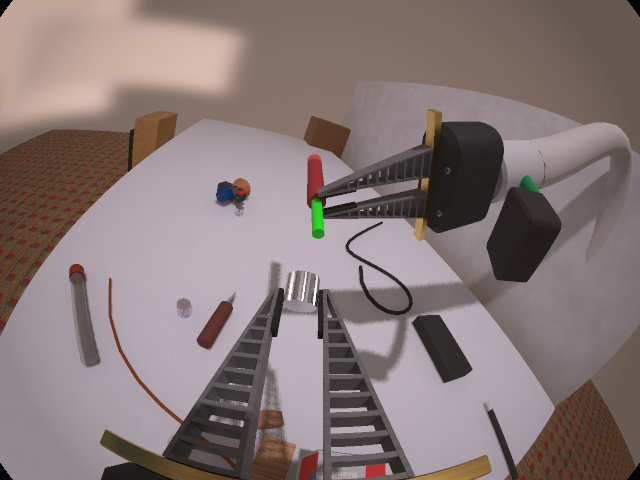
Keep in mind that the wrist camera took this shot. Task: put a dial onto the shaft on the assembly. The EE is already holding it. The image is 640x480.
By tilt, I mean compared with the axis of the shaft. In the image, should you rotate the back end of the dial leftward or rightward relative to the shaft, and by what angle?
Rightward, 8°

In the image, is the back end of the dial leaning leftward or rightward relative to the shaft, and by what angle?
Leftward, 8°

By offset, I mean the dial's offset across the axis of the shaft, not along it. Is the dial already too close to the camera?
No

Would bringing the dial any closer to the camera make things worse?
No

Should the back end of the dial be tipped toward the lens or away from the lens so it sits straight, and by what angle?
Toward the lens, 14°

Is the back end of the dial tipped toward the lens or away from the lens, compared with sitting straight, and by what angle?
Away from the lens, 14°

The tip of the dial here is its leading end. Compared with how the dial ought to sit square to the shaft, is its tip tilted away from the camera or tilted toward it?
Toward it

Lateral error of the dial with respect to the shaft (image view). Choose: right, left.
Left

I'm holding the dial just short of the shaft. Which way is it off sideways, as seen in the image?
Left.

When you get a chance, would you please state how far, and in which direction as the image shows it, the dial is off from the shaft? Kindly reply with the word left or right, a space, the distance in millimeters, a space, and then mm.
left 7.6 mm
